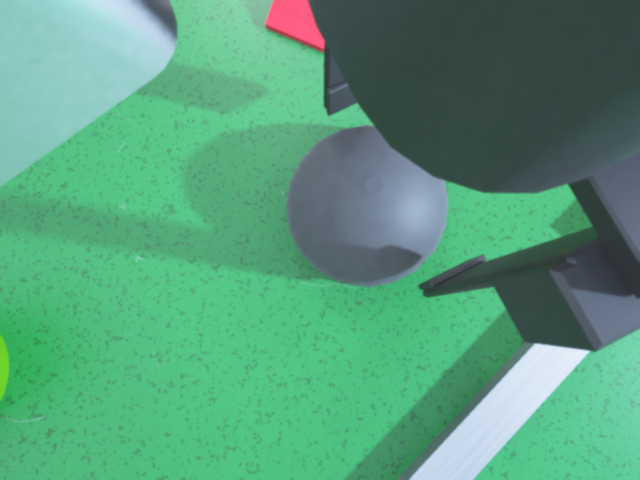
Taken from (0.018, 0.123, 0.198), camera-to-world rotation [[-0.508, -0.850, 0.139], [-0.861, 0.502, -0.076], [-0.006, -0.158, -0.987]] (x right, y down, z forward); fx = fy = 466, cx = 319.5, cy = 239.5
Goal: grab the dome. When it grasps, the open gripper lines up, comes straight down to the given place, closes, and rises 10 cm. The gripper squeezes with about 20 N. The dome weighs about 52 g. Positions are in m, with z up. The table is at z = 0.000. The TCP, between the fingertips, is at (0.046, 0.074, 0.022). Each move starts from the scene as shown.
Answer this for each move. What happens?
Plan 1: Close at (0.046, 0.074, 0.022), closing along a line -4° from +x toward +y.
It slips out of the fingers as they lift.
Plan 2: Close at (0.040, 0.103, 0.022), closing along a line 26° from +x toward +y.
It slips out of the fingers as they lift.
